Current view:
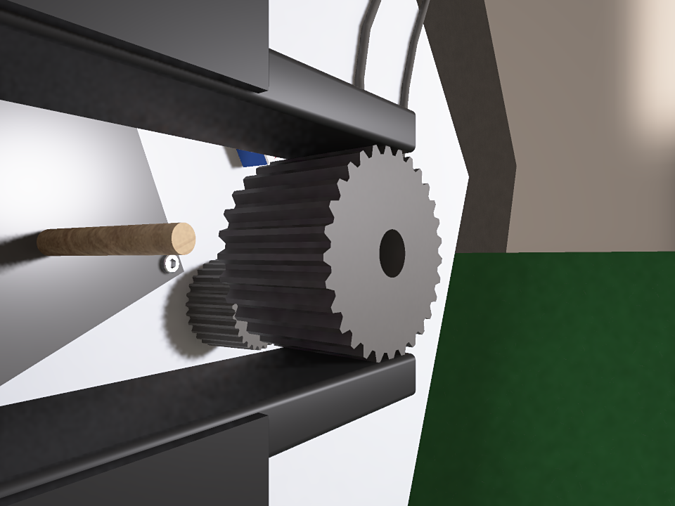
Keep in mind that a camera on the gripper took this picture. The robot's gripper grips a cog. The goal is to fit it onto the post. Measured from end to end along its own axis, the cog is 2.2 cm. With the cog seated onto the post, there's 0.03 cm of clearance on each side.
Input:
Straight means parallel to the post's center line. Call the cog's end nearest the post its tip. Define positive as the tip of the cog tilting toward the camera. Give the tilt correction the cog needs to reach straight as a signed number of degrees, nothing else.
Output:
10

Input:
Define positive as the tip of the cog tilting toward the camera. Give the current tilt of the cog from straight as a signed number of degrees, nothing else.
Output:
-10

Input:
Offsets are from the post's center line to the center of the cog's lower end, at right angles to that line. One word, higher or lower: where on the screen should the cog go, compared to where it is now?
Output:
higher

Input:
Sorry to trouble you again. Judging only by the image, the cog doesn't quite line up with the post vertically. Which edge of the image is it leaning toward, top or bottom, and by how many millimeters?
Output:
Bottom, 3.4 mm

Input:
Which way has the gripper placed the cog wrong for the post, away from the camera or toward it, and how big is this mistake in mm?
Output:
Toward the camera, 1.9 mm.
